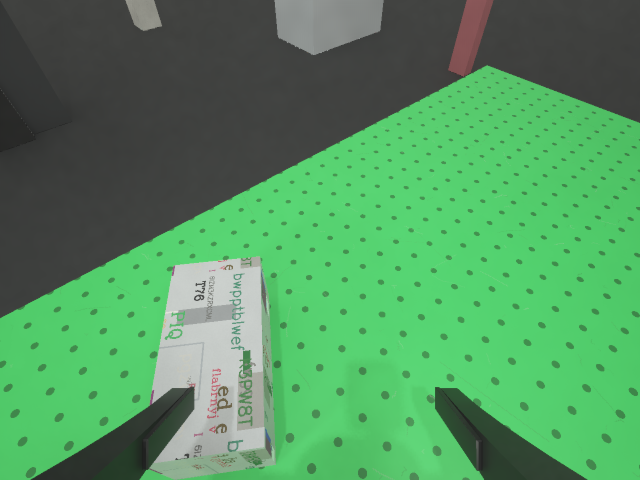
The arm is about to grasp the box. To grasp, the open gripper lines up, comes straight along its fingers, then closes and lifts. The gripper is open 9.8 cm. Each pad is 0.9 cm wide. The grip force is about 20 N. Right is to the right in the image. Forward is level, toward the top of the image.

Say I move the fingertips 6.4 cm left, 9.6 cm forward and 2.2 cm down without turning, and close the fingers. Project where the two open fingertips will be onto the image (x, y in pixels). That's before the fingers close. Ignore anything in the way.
(138, 249) and (293, 249)

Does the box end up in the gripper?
No.

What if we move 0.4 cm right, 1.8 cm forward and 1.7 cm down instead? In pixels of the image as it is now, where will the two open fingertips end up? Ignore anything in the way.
(220, 368) and (425, 368)

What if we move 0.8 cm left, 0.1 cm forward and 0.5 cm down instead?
(178, 397) and (411, 397)

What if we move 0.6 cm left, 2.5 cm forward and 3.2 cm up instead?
(170, 302) and (425, 302)

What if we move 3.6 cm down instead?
(215, 420) and (416, 420)

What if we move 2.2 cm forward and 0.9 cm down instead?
(210, 354) and (420, 354)

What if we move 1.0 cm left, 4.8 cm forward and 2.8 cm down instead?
(210, 323) and (386, 322)

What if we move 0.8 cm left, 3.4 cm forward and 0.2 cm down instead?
(195, 322) and (402, 322)

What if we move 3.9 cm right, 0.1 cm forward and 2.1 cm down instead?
(292, 408) and (507, 408)
